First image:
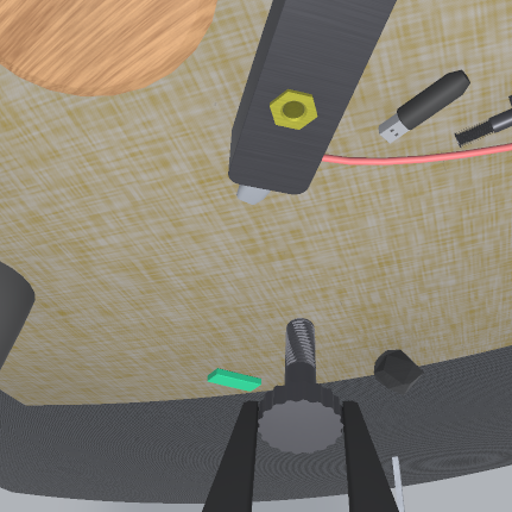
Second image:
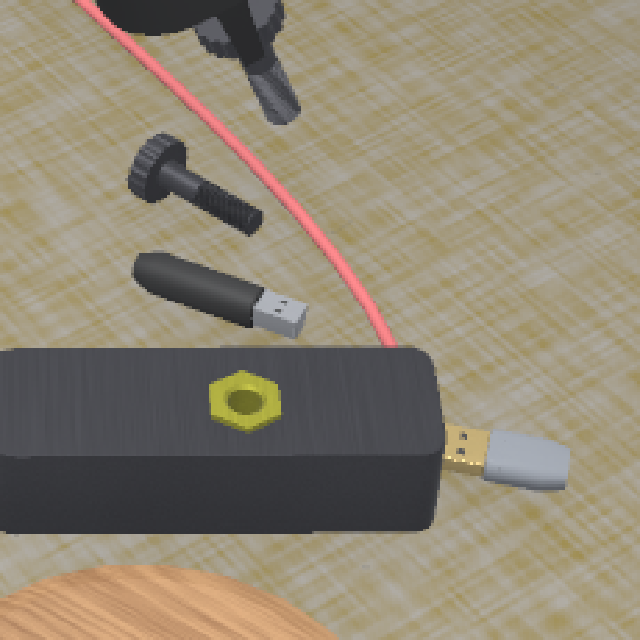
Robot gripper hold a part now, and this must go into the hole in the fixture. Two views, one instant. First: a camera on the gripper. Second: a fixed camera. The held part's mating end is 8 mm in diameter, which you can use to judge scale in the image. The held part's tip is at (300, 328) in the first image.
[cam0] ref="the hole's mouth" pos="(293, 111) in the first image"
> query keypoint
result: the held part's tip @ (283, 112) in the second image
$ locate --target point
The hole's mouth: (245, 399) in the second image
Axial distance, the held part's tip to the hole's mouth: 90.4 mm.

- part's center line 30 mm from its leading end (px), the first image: (300, 407)
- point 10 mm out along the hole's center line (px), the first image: (294, 128)
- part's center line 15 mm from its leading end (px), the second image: (263, 70)
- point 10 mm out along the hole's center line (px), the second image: (247, 369)
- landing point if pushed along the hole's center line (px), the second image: (258, 398)
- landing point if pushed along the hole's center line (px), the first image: (291, 117)
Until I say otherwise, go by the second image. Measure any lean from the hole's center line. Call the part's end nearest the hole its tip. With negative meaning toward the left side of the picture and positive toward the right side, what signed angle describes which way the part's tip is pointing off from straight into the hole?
+20°
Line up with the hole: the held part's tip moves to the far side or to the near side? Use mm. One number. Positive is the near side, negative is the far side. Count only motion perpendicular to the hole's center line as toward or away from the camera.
0.6
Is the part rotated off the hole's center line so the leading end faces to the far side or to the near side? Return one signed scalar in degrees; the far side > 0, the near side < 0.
12
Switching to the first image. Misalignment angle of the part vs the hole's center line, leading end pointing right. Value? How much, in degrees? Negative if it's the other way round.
1
